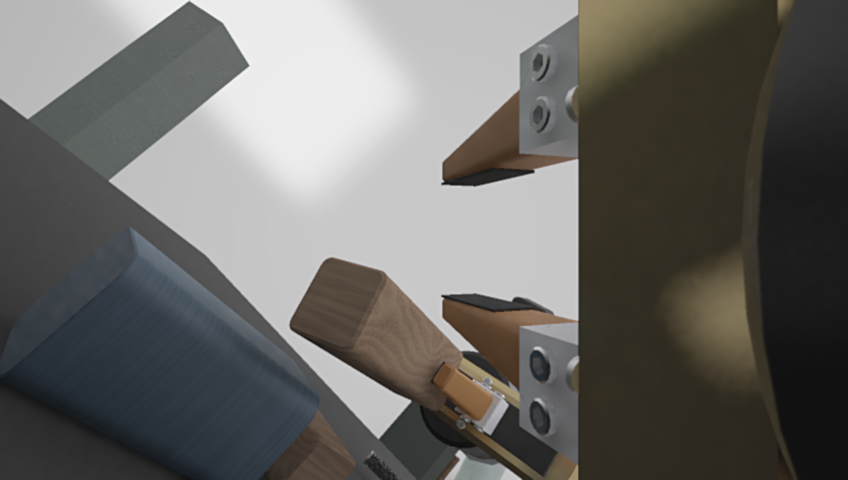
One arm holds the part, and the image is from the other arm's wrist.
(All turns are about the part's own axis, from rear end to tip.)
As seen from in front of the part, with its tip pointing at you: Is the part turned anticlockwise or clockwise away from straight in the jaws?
anticlockwise

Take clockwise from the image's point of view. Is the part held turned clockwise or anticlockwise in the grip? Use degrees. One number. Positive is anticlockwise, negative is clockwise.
12

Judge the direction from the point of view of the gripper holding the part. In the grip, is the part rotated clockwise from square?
yes
